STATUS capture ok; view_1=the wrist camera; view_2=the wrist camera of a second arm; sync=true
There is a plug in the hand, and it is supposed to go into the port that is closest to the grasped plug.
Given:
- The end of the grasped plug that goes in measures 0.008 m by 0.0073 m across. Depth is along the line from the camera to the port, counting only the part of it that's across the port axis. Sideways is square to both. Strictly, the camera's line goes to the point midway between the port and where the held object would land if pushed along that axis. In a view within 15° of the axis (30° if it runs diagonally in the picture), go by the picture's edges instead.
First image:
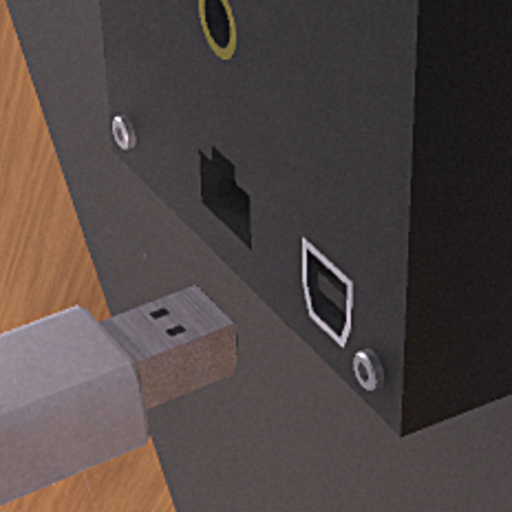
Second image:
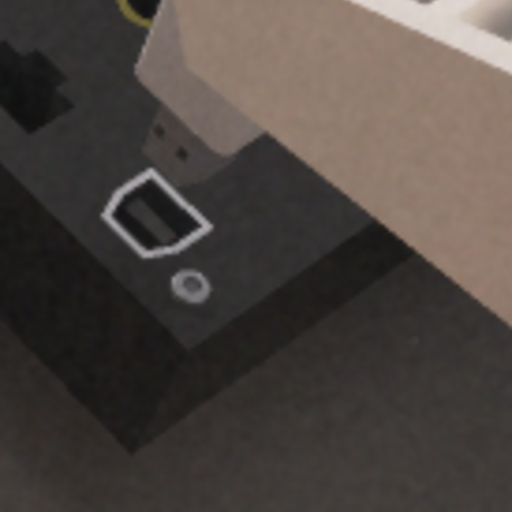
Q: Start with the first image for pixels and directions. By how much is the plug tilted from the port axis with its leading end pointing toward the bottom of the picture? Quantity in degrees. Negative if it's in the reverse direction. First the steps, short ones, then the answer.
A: Leading end at [220, 331]
20 mm back along its center line: [43, 402]
If it were straight, that would be at [40, 392]
The difference has a component of 10.3 px toward the bottom of the picture
At about 10.2 px/mm, that's 10.3 / 10.2 = 1.0 mm
Its back end leans asin(1.0 / 20) = 3° that way, so its leading end points toward the top of the picture
Answer: -3

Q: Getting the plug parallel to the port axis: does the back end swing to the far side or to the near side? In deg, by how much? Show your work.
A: Leading end at [220, 331]
20 mm back along its center line: [43, 402]
If it were straight, that would be at [40, 392]
The difference has a component of 1.2 px to the far side
At about 2.67 px/mm, that's 1.2 / 2.67 = 0.4 mm
Its back end leans asin(0.4 / 20) = 1° that way, so its leading end points to the near side
Answer: 1° to the near side
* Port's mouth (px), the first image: [326, 295]
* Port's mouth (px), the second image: [152, 217]
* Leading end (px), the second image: [183, 153]
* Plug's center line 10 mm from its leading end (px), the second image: [205, 103]
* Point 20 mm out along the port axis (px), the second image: [200, 116]
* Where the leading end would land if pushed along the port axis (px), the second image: [153, 217]
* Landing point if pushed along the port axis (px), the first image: [326, 295]

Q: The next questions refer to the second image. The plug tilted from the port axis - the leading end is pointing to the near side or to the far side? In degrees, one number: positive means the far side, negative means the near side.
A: 3

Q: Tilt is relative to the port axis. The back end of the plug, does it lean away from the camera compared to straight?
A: No
